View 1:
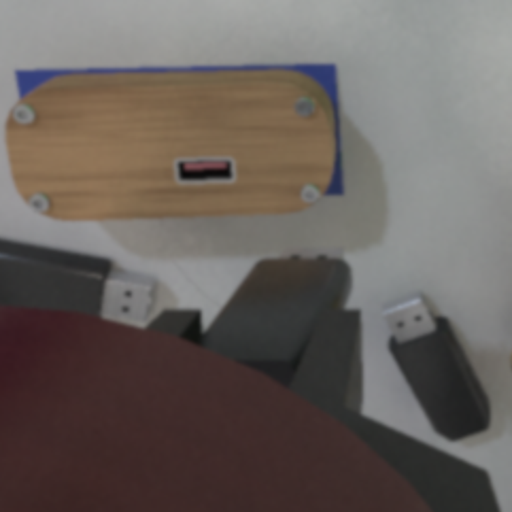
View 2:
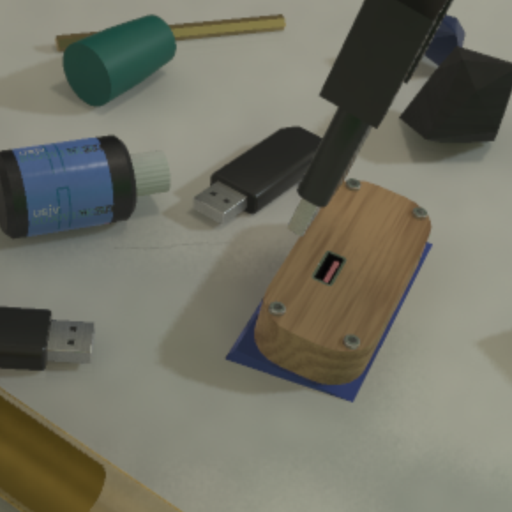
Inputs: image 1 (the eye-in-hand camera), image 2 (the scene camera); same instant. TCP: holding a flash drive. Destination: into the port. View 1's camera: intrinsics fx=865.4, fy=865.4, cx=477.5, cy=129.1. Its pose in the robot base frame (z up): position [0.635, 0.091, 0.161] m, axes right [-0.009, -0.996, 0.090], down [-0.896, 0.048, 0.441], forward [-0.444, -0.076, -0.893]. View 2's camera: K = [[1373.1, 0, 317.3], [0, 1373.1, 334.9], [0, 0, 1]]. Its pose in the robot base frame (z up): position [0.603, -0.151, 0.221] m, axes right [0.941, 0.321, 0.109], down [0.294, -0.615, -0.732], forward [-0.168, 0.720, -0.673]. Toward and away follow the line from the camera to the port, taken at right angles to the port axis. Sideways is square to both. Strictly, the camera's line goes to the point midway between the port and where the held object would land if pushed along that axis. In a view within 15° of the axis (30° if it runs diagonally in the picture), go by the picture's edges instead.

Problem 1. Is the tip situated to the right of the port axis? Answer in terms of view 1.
yes
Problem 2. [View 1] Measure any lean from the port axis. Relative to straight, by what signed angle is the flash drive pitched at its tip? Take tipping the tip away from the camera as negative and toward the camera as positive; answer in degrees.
-5°
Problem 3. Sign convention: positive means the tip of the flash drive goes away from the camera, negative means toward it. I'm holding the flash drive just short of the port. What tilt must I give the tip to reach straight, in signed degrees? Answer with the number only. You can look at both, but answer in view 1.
-5
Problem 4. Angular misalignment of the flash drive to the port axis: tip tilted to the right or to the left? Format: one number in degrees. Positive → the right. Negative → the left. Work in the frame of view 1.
8
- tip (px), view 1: [314, 257]
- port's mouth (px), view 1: [205, 170]
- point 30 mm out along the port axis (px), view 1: [174, 223]
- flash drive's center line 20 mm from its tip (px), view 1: [294, 294]
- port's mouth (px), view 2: [329, 268]
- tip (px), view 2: [301, 221]
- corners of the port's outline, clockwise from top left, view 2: [328, 252], [344, 259], [329, 284], [313, 277]
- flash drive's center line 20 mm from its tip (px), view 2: [333, 160]
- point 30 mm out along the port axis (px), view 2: [356, 187]
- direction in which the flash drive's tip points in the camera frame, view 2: [-0.38, 0.67, 0.63]
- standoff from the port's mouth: 35.6 mm
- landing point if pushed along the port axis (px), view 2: [272, 320]
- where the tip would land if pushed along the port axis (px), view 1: [327, 190]
